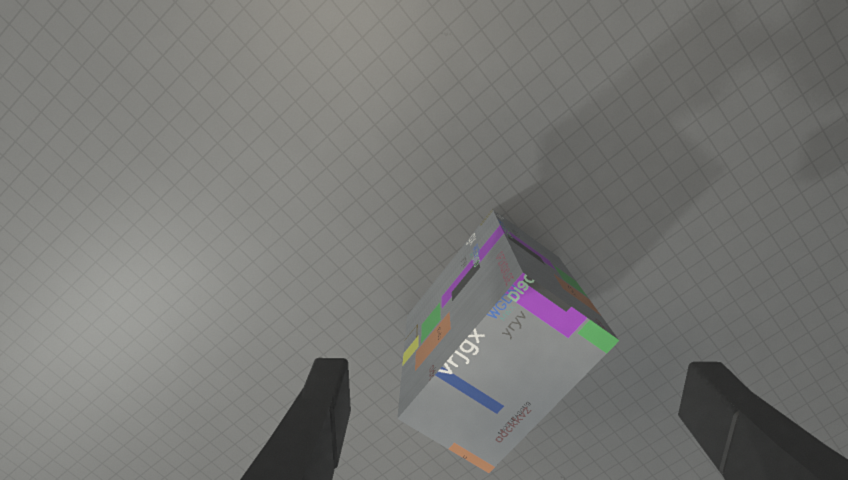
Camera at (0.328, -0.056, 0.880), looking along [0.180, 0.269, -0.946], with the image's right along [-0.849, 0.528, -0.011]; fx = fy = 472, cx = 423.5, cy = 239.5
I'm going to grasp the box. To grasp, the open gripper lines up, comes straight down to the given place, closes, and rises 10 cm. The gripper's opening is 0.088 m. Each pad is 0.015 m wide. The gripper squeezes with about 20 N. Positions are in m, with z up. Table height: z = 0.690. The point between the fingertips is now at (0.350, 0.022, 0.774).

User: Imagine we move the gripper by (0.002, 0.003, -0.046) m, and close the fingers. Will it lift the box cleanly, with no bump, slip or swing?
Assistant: Yes
